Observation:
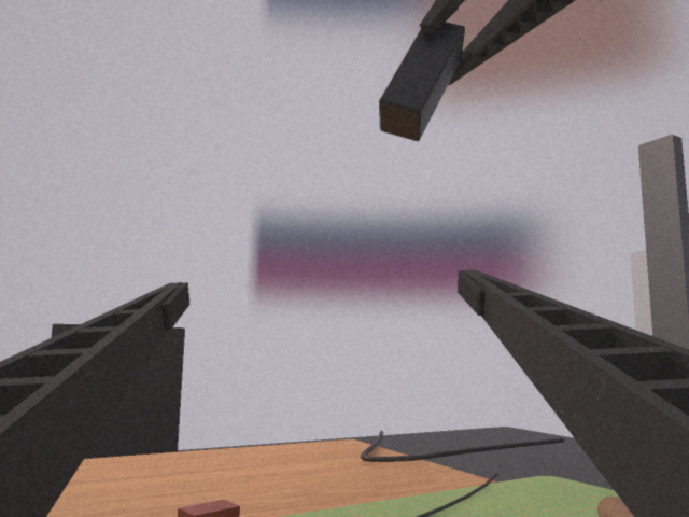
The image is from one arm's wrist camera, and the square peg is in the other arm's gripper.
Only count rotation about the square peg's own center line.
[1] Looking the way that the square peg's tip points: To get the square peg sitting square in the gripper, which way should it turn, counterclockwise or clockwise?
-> clockwise
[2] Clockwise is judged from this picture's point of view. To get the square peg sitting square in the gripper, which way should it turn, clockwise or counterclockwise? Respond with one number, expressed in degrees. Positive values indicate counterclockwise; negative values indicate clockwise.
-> 22.1
